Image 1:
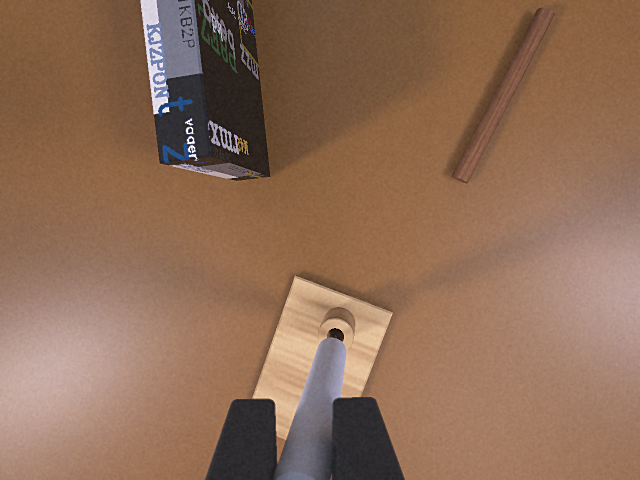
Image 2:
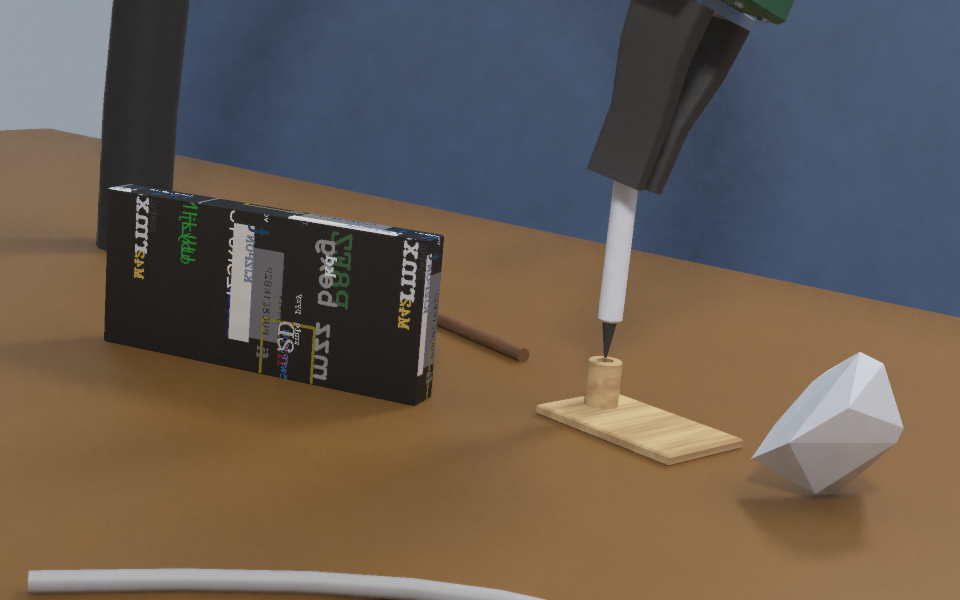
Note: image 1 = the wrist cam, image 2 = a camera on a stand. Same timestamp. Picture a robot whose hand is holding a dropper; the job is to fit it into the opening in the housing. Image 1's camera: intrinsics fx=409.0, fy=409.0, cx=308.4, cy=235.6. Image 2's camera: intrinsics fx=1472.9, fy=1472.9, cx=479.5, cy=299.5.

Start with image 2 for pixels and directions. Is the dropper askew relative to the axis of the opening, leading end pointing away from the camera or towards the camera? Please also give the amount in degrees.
0°
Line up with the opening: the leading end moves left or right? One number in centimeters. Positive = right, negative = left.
+0.02
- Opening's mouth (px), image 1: [335, 336]
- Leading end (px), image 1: [335, 337]
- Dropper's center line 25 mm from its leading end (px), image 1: [329, 360]
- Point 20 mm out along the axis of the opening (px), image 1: [330, 354]
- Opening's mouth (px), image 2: [605, 360]
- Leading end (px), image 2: [605, 357]
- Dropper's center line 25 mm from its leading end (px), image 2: [612, 299]
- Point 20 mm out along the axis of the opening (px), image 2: [610, 313]
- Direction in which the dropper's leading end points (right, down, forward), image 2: [-0.10, 0.97, 0.22]
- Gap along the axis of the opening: 0.12 cm
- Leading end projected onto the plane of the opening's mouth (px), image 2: [605, 360]
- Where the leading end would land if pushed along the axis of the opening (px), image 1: [335, 336]
